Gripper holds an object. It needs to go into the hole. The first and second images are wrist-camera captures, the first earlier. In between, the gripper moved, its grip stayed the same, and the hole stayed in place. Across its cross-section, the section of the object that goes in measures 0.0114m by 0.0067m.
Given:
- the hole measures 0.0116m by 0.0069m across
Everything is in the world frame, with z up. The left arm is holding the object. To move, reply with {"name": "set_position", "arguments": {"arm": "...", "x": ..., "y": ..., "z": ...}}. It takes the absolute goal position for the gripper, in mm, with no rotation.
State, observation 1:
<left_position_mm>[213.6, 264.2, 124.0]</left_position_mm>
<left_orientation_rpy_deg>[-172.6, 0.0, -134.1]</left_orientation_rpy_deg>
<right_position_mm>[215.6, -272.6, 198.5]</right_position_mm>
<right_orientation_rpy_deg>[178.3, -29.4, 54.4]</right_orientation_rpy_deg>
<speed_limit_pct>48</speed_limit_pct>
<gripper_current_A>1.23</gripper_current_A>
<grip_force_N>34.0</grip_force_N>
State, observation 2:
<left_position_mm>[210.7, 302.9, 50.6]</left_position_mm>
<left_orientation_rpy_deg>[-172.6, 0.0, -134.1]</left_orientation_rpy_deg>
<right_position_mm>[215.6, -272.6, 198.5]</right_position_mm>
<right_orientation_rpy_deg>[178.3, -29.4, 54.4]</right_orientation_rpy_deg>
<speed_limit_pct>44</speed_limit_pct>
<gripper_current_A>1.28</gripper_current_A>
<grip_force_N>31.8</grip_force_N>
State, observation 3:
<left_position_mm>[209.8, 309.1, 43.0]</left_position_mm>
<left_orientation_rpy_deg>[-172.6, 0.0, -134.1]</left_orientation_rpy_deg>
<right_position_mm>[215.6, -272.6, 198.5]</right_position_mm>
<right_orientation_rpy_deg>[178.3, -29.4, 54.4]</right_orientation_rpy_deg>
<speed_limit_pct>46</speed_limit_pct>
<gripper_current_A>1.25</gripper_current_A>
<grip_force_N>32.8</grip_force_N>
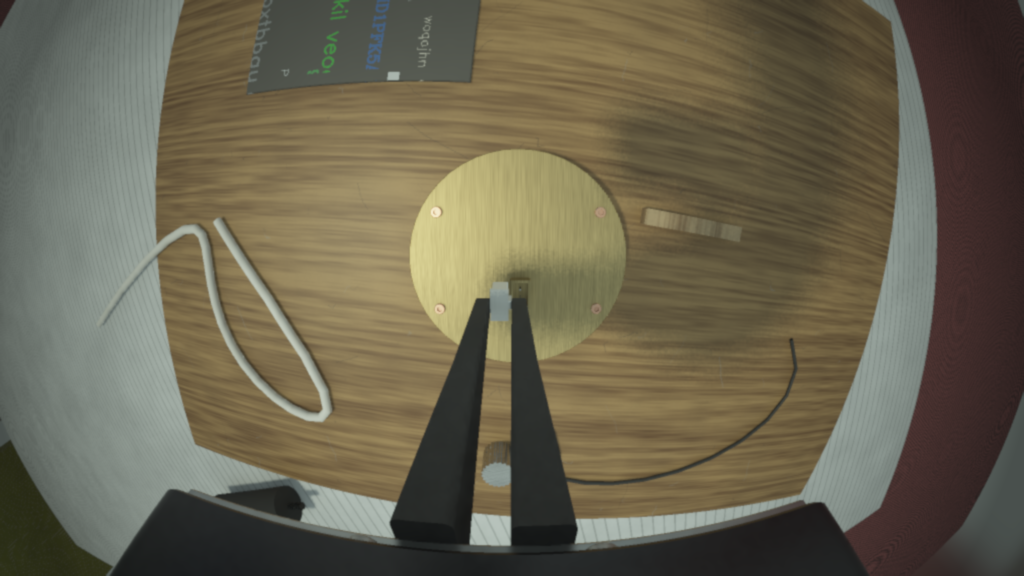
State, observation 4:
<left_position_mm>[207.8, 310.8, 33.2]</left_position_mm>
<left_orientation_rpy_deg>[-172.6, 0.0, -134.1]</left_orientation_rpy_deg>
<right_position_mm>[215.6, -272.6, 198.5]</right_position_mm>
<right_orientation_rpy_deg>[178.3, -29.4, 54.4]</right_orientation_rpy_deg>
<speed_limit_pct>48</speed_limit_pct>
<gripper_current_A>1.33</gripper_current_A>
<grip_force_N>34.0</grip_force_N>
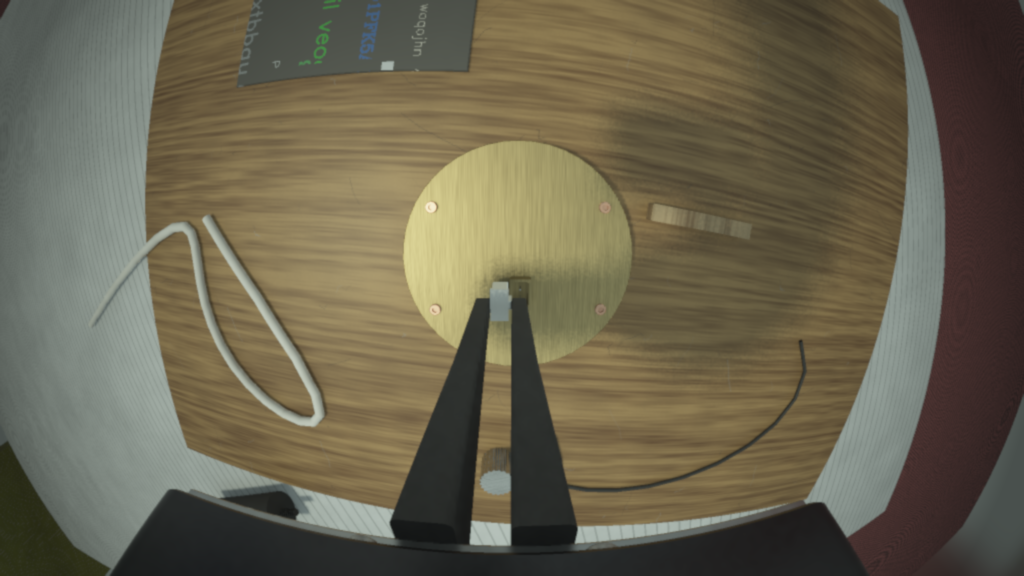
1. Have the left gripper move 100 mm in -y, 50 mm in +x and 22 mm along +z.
{"name": "set_position", "arguments": {"arm": "left", "x": 257.8, "y": 210.8, "z": 55.2}}
